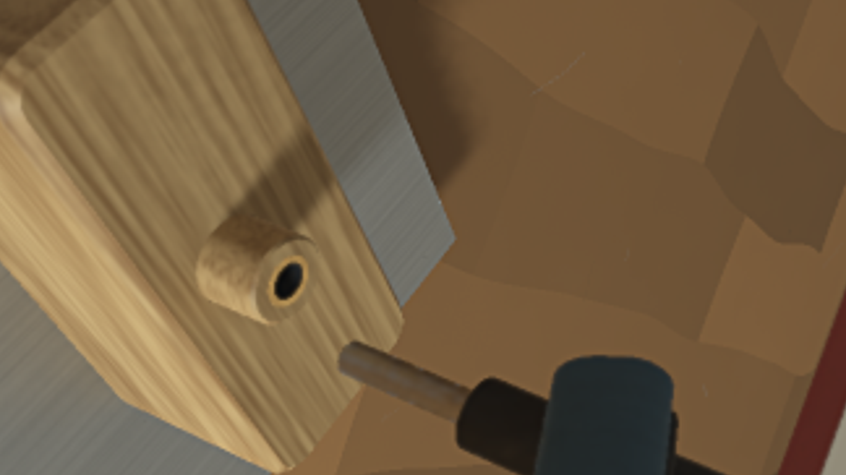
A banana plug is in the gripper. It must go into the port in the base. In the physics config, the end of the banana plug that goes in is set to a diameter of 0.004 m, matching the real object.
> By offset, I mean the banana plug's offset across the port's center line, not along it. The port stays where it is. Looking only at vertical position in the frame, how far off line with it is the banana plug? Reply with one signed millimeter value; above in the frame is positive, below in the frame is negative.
-5.0 mm
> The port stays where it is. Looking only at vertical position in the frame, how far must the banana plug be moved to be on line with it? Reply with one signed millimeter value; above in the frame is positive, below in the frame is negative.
+5.0 mm
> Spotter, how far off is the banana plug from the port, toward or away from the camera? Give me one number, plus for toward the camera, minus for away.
-2.2 mm
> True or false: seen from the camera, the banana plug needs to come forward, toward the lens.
True
